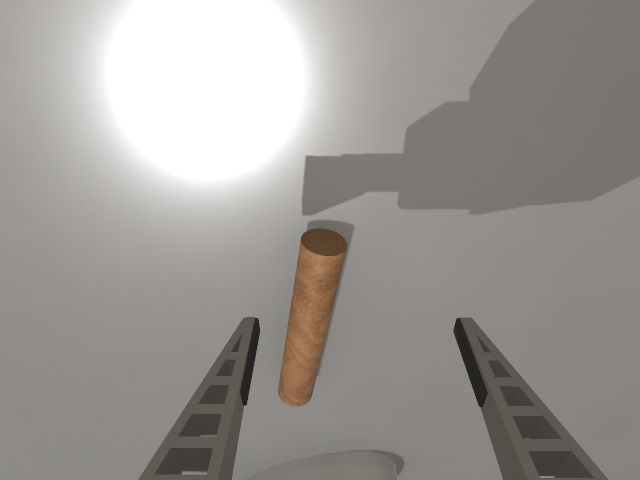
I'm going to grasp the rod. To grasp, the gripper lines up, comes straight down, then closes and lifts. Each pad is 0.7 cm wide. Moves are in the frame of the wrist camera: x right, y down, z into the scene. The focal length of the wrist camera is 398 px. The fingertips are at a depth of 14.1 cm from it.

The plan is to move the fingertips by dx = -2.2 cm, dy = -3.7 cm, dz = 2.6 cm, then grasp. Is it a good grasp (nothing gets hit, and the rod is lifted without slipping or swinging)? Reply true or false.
false

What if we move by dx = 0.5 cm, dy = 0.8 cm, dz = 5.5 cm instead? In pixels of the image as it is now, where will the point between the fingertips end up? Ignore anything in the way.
[356, 315]

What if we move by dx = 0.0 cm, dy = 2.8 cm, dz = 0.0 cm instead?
[356, 404]

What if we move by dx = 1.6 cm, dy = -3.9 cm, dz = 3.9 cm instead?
[385, 219]

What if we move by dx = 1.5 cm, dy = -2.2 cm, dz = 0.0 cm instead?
[400, 260]
